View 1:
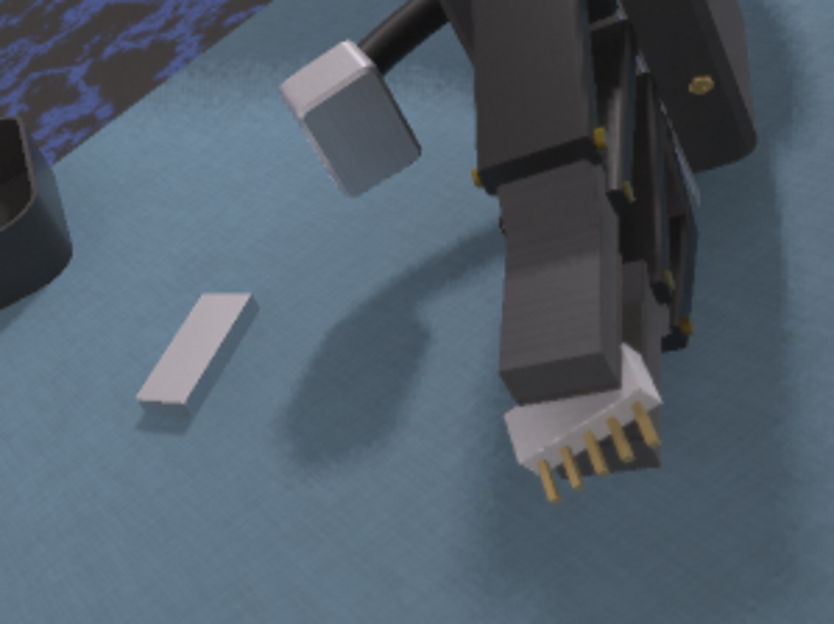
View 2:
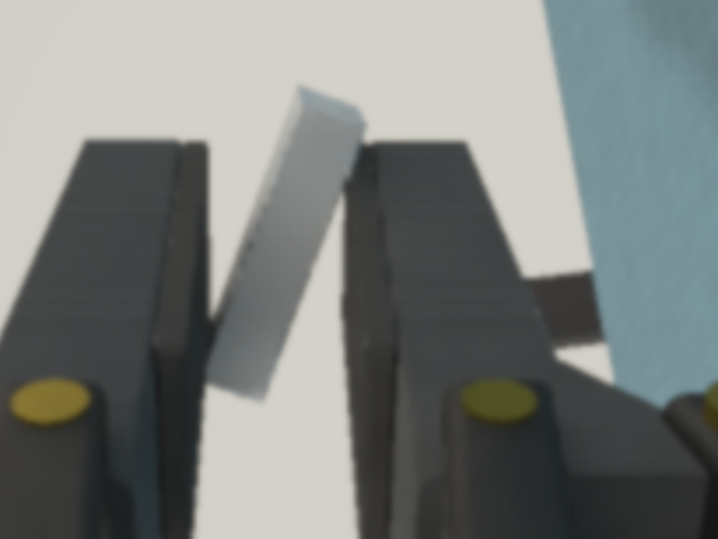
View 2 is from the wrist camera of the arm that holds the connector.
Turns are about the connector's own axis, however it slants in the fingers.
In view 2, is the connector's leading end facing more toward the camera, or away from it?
away
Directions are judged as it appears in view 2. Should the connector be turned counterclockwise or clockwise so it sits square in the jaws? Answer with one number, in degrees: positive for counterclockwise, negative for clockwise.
20
